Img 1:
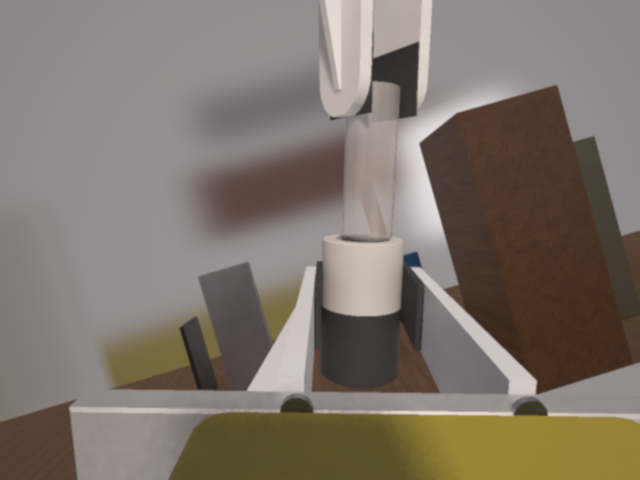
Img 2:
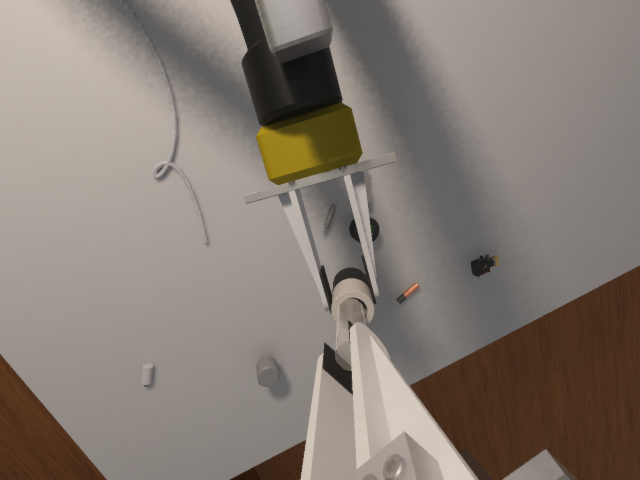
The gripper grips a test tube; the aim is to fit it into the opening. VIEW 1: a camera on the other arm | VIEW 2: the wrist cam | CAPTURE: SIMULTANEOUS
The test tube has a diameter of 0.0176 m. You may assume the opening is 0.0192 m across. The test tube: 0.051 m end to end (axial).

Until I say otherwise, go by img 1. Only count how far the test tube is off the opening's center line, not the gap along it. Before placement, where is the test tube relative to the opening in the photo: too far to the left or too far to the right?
It's too far to the right.
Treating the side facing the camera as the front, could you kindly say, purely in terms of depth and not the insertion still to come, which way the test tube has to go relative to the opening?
Toward the back
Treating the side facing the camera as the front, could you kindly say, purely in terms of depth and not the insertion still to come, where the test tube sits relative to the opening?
In front of it
